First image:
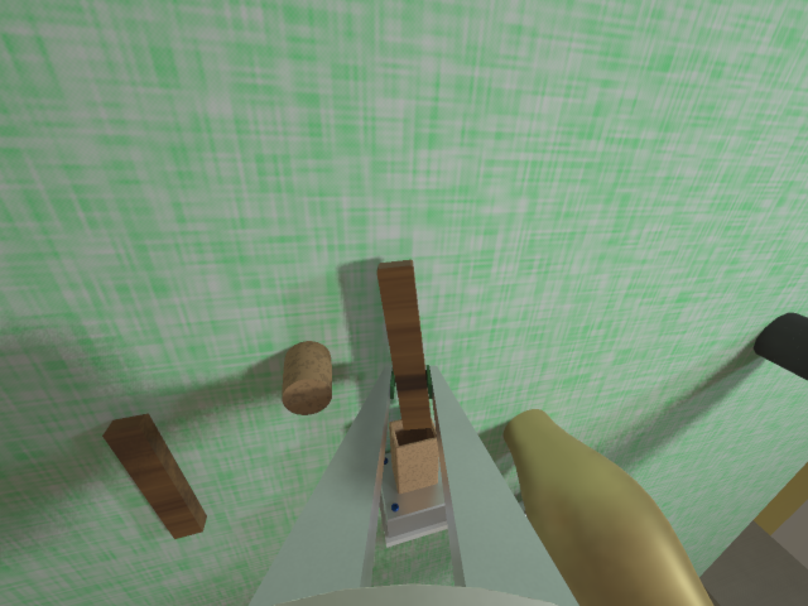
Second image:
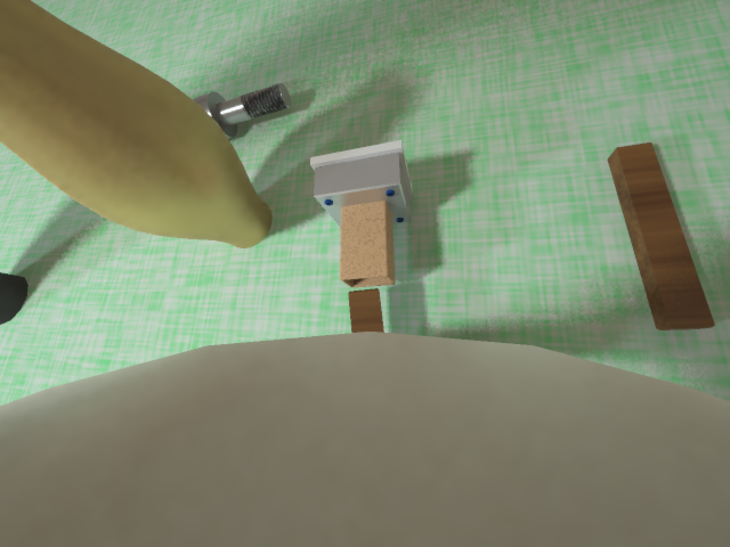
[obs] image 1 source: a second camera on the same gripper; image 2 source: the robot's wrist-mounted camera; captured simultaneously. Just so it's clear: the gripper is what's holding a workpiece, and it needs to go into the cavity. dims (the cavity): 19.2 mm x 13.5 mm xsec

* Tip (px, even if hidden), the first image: (417, 423)
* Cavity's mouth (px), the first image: (413, 429)
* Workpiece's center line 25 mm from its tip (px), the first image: (412, 385)
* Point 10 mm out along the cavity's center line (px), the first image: (413, 416)
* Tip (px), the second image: (363, 291)
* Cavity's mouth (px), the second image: (368, 282)
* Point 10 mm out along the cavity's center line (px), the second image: (368, 302)
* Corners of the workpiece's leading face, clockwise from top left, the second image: (349, 291), (377, 288), (376, 291), (350, 293)
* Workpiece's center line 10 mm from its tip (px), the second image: (365, 311)
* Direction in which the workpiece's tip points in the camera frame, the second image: [-0.11, -0.96, 0.24]
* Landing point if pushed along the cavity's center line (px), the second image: (363, 282)
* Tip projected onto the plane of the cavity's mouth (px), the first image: (417, 428)
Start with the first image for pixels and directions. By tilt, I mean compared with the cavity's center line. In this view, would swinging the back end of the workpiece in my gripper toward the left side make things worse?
Yes
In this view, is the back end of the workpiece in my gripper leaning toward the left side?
Yes
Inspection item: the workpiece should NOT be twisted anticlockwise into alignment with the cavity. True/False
False
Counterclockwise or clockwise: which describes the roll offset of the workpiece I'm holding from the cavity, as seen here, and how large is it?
Clockwise, 15°.
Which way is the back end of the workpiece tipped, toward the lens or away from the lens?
Away from the lens
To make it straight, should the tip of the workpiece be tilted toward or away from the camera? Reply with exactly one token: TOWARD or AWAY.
AWAY
